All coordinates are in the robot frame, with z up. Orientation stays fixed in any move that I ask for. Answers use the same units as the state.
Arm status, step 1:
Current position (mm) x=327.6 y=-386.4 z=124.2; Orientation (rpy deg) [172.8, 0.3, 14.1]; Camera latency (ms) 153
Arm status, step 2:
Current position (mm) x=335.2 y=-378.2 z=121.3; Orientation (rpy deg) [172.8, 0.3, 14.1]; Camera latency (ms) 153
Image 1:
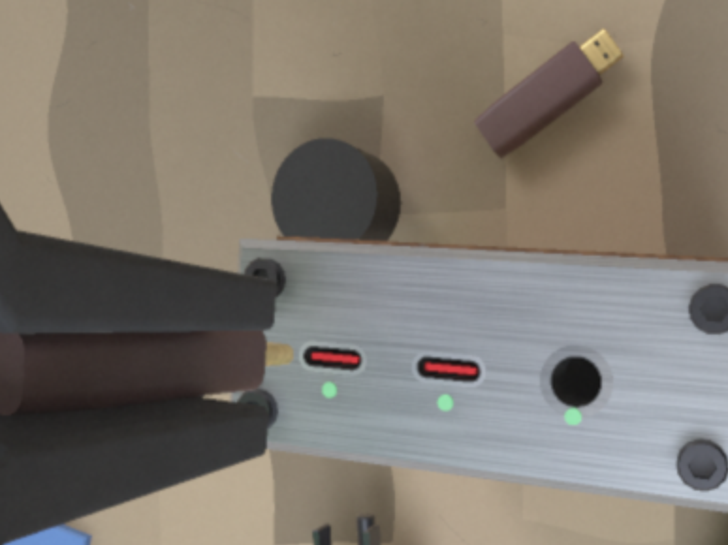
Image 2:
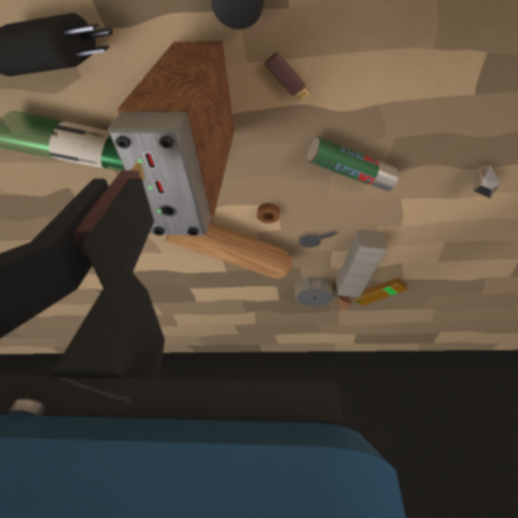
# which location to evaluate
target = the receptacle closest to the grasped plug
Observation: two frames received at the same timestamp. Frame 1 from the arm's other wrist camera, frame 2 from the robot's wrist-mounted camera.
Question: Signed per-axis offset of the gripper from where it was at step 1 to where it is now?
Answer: x=7.6 y=8.2 z=-2.9

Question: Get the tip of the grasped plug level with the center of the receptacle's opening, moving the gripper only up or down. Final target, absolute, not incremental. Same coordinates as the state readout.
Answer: x=335.2 y=-378.2 z=111.0
